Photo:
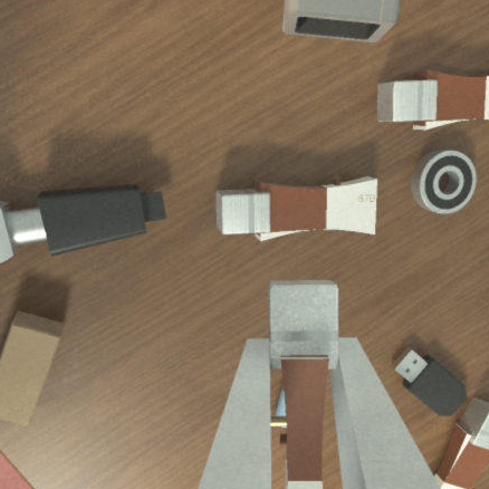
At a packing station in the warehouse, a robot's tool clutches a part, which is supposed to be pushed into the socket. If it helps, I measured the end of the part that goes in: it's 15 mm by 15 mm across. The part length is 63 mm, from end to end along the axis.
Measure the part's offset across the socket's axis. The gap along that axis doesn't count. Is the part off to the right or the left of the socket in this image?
The left
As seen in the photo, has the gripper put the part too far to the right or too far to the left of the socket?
It has put it too far to the left.
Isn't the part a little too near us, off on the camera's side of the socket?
No
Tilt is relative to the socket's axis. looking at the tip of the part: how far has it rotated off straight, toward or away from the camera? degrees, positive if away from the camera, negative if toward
+9°
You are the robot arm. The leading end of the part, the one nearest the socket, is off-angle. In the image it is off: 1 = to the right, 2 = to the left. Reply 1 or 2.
2
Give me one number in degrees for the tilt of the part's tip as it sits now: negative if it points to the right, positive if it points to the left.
+6°
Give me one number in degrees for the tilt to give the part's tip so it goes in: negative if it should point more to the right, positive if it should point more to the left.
-6°
